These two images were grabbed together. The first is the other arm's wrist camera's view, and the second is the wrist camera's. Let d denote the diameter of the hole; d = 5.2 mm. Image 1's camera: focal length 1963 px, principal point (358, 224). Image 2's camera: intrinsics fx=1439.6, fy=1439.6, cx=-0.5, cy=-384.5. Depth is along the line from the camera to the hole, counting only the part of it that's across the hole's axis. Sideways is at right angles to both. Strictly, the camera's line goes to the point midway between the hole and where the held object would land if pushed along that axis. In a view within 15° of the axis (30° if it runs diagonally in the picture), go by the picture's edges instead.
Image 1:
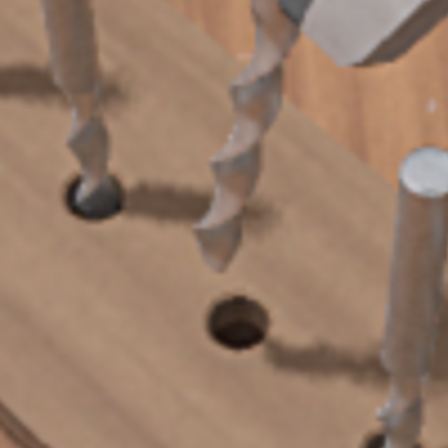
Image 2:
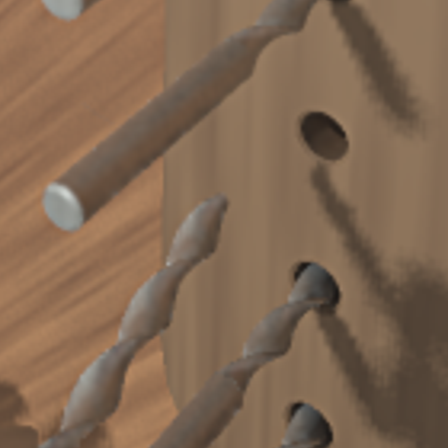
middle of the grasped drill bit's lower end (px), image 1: (211, 253)
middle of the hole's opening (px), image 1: (239, 320)
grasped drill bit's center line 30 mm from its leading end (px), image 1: (275, 19)
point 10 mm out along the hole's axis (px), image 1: (237, 260)
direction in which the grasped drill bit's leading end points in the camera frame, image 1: [-0.20, 0.51, 0.84]
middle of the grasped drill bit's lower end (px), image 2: (218, 206)
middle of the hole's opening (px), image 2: (322, 138)
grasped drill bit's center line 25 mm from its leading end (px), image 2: (86, 411)
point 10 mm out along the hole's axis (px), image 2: (272, 189)
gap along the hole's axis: 15.0 mm
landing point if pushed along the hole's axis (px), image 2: (296, 129)
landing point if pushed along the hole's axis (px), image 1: (216, 344)
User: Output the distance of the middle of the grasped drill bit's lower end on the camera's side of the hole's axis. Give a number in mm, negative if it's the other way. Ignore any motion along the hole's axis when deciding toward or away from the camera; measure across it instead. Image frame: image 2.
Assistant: -1.8
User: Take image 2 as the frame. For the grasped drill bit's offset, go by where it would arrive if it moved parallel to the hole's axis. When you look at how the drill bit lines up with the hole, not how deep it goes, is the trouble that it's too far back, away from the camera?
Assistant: Yes
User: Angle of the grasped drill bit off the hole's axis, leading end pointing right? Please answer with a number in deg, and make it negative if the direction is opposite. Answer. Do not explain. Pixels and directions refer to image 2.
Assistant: -9
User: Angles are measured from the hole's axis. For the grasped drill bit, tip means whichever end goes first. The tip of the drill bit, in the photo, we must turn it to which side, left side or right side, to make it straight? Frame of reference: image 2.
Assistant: right
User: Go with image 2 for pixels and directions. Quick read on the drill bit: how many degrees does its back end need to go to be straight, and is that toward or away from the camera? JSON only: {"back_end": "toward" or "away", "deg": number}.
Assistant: {"back_end": "toward", "deg": 2}
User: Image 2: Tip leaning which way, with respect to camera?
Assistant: Toward the camera.
